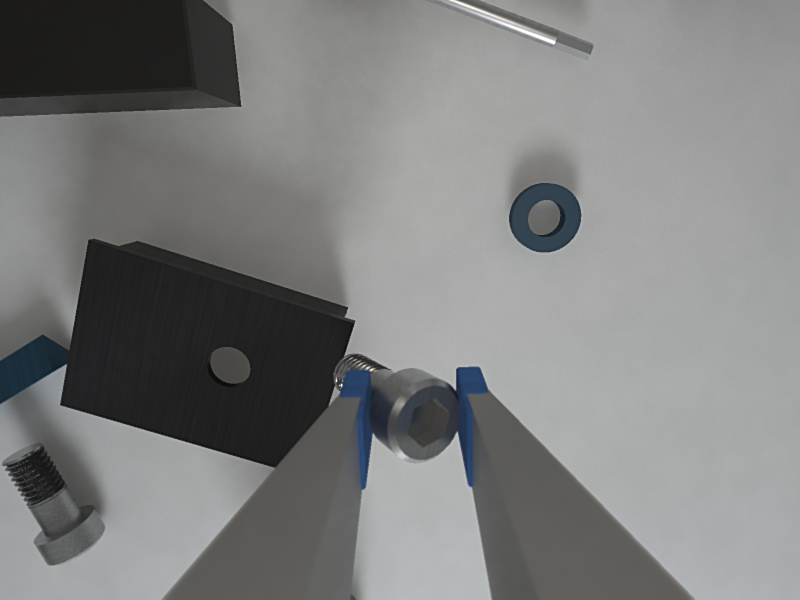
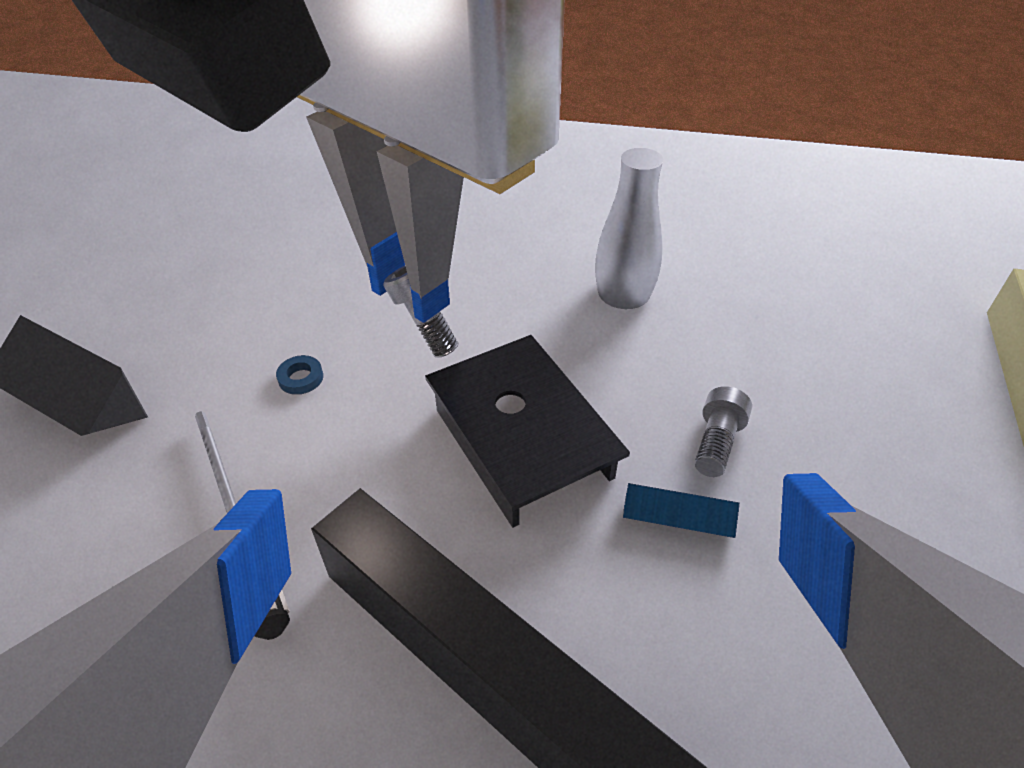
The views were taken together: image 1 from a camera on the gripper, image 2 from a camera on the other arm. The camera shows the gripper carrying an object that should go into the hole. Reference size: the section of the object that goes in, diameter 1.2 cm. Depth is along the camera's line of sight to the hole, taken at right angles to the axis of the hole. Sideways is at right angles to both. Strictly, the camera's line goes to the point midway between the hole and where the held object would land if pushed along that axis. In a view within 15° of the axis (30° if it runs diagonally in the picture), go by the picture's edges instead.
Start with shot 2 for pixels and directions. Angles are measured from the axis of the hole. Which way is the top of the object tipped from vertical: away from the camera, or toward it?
away

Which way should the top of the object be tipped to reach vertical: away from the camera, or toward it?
toward

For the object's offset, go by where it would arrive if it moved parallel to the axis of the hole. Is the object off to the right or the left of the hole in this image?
The left

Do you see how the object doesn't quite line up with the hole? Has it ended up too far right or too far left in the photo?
It's ended up too far left.

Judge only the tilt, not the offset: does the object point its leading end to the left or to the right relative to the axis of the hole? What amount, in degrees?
Right, 23°

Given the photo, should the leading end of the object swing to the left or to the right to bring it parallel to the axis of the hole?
Left

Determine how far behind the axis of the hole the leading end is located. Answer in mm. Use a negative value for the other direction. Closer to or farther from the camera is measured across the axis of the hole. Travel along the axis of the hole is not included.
25.7
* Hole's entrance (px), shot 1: [228, 367]
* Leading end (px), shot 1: [352, 373]
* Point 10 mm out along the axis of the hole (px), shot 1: [215, 381]
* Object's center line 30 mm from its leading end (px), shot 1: [410, 410]
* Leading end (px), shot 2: [446, 350]
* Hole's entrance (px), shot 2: [510, 401]
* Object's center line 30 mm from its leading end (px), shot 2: [411, 288]
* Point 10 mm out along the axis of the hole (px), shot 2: [510, 384]
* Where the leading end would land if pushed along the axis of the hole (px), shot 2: [447, 359]
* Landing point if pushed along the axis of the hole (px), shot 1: [354, 365]

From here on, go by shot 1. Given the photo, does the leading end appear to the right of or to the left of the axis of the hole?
Right

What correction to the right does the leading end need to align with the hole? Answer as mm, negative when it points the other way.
-30.4

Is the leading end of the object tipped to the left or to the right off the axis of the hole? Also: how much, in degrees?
Left, 24°

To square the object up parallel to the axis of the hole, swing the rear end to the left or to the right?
Left
